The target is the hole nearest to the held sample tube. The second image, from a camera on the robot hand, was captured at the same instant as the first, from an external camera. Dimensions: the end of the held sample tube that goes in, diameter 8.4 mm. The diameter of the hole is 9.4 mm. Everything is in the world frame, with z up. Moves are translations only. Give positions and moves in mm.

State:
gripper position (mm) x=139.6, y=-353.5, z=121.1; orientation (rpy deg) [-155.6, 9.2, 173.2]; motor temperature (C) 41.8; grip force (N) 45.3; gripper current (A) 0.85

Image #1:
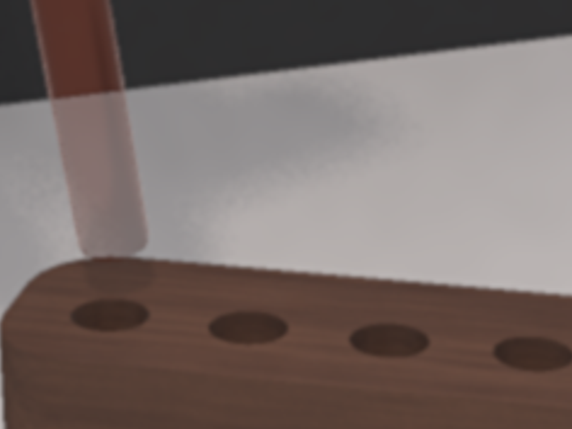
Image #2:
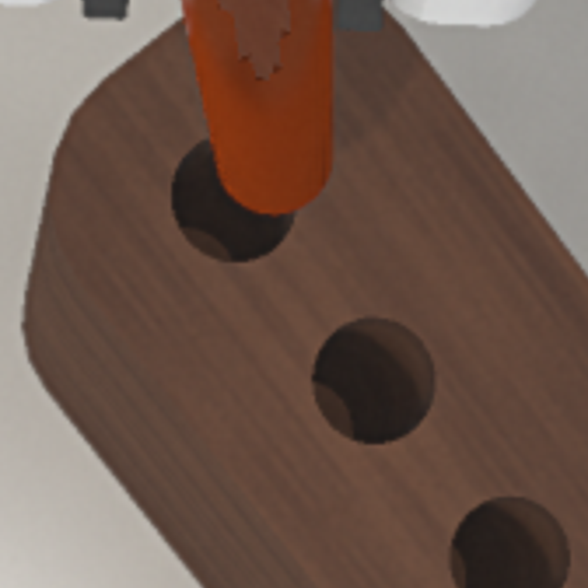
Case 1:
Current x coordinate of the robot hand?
139.6
